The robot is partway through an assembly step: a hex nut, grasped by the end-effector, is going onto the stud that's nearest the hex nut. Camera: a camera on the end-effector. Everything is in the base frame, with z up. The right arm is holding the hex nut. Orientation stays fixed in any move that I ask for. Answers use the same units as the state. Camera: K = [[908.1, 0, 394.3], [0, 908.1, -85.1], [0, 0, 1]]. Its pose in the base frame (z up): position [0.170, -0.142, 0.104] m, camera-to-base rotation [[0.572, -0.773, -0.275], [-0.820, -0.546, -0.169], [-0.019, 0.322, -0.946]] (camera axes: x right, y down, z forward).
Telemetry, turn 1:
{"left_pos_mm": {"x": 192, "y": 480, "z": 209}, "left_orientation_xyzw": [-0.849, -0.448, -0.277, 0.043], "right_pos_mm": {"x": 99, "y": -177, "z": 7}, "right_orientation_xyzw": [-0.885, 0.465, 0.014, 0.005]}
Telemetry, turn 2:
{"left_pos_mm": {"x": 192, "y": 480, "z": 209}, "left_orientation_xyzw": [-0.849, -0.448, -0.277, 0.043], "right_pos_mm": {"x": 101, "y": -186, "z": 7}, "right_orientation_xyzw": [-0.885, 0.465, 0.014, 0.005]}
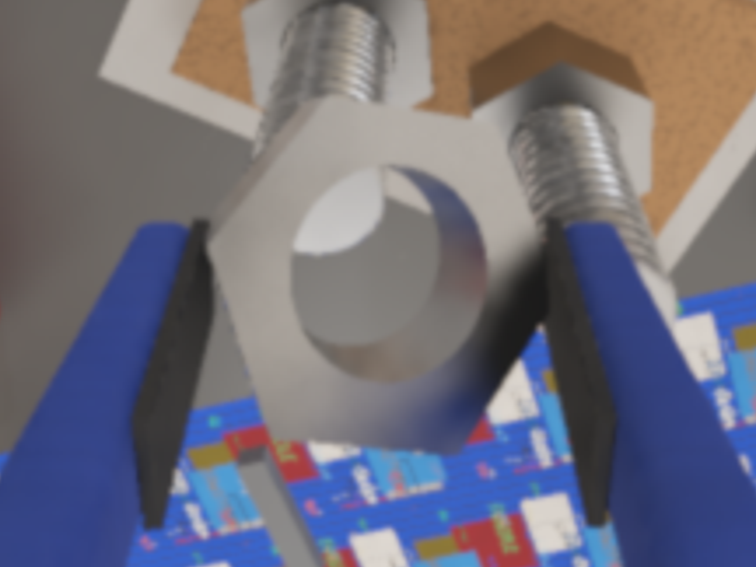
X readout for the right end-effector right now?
101

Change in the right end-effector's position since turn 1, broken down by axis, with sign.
{"x": 2, "y": -9, "z": 0}
